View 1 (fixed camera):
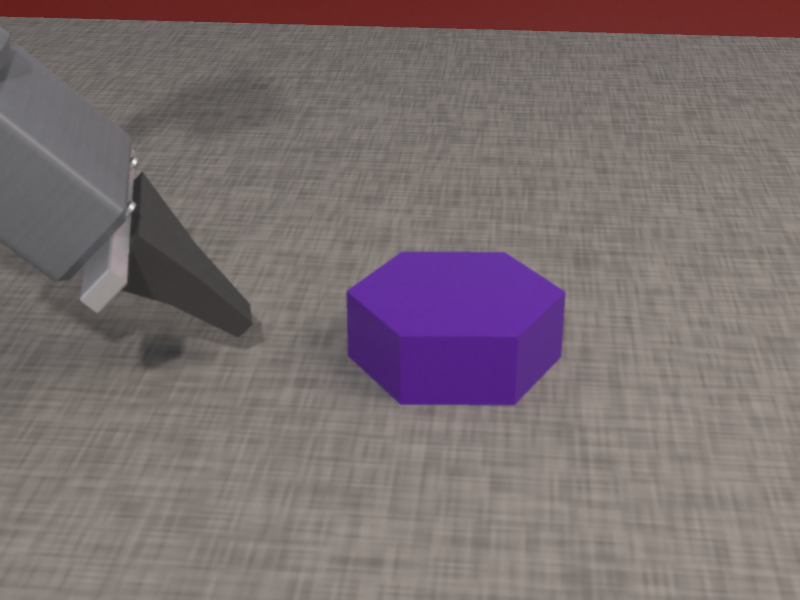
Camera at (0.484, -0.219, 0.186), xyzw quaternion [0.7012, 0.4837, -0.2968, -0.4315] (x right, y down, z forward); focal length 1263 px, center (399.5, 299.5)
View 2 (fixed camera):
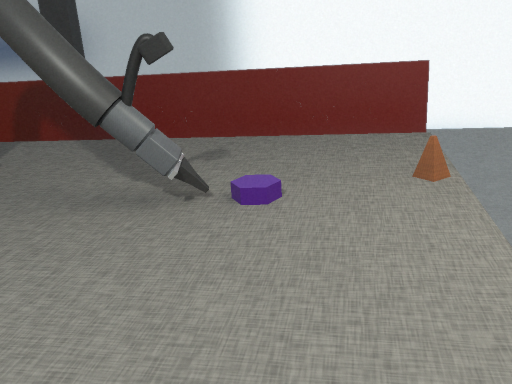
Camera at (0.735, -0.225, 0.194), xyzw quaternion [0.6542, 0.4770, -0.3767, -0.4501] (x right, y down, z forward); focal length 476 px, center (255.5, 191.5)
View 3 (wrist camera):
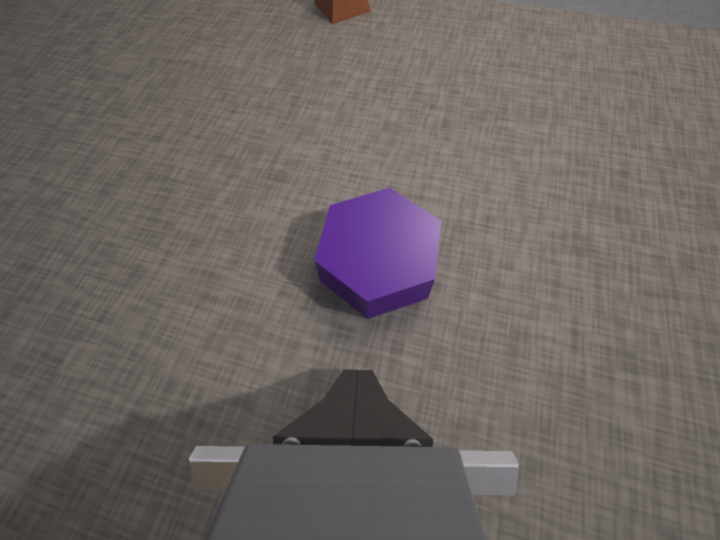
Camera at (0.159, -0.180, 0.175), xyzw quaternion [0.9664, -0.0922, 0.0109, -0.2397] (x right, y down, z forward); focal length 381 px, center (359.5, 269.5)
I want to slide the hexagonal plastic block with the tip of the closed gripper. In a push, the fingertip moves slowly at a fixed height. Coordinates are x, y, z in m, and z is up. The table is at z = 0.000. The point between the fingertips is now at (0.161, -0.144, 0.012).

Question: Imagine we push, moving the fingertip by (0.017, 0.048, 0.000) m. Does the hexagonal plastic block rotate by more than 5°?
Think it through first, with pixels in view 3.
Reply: The push goes from (358, 375) to (374, 269).
In view 3, it goes mostly up.
The center of mass is at (378, 251).
The push's line passes through the center of mass.
Pushing up, through the center of mass, slides it with almost no turn.
Answer: No.
